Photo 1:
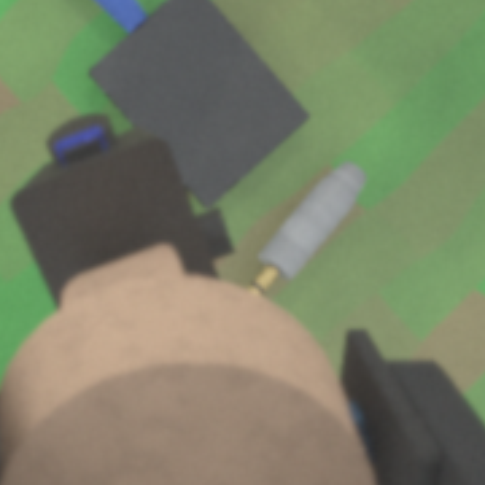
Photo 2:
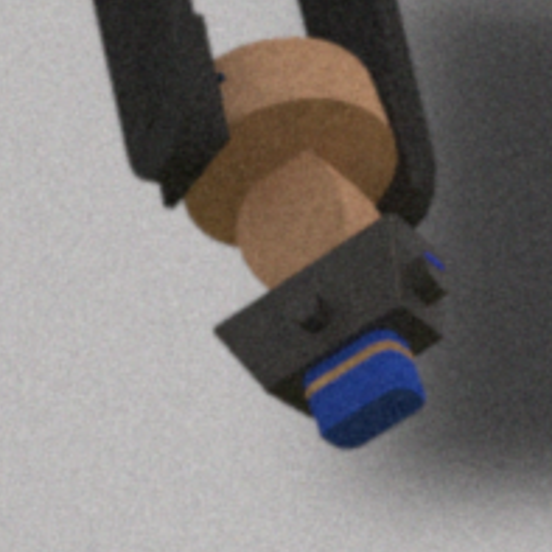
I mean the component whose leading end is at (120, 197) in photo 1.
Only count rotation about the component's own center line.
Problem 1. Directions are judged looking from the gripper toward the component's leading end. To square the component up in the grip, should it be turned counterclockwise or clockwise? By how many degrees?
23.9 degrees clockwise
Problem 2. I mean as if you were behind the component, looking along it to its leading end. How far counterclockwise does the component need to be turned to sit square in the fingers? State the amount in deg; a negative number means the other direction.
-23.9
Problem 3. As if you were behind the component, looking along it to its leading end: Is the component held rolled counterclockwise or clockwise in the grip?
counterclockwise
